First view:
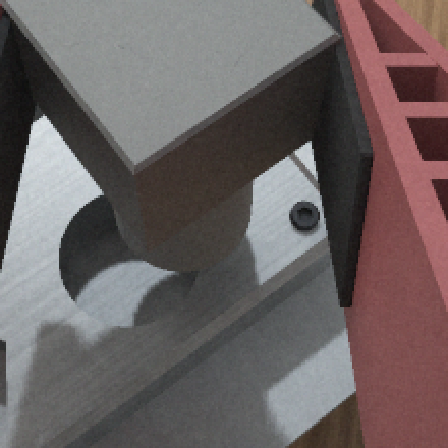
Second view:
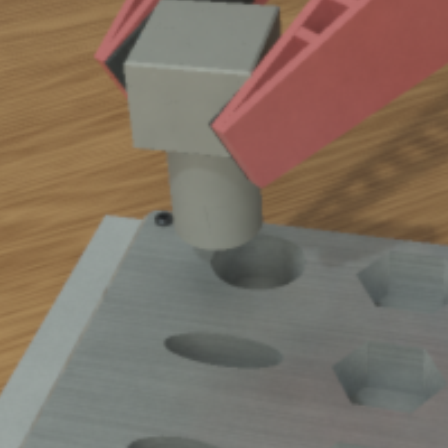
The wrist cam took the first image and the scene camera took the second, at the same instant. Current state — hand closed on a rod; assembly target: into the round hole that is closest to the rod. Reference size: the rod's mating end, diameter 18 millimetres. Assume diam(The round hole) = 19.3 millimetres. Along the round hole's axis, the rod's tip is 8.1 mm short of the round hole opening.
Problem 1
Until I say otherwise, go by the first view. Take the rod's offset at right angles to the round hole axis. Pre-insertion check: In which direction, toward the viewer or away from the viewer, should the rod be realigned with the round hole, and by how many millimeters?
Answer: Toward the viewer, 3.9 mm
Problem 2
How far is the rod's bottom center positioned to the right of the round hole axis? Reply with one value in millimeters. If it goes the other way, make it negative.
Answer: +7.5
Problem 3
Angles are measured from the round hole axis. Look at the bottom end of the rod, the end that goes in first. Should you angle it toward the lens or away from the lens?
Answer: away
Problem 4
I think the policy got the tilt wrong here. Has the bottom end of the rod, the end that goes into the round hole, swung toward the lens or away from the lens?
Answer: toward
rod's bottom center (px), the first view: (183, 206)
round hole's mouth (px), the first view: (129, 255)
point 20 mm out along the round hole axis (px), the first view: (123, 207)
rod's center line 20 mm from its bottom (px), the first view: (176, 135)
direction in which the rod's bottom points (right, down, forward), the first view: [0.04, 0.53, 0.85]
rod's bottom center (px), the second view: (218, 221)
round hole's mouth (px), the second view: (258, 261)
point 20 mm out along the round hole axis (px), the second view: (257, 178)
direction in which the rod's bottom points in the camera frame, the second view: [0.10, 0.80, 0.60]
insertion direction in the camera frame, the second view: [0.06, 0.85, 0.52]
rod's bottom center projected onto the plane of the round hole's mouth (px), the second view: (219, 253)
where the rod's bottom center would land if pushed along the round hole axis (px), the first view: (182, 225)
